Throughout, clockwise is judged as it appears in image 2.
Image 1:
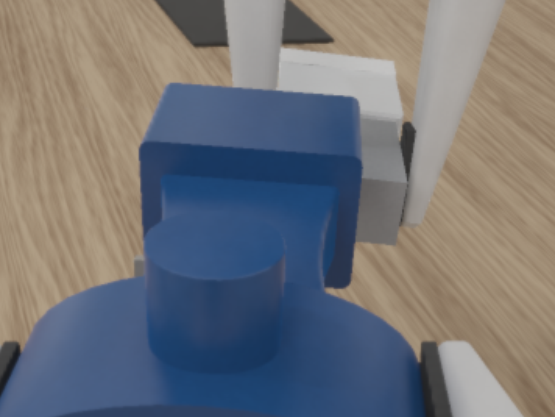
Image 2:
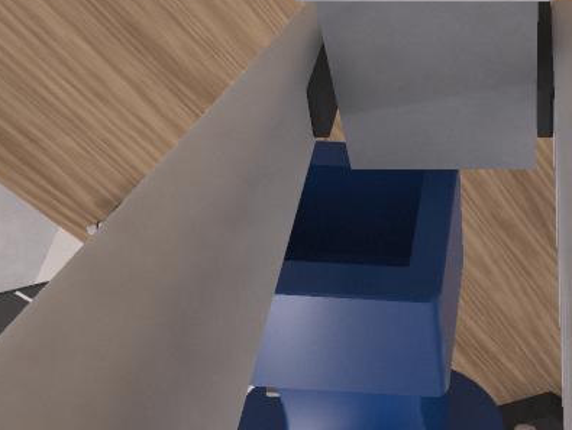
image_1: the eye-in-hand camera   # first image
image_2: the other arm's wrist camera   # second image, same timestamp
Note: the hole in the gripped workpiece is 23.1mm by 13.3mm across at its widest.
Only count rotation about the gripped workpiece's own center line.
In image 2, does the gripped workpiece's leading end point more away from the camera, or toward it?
toward

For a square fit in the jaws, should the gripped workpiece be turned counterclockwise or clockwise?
clockwise
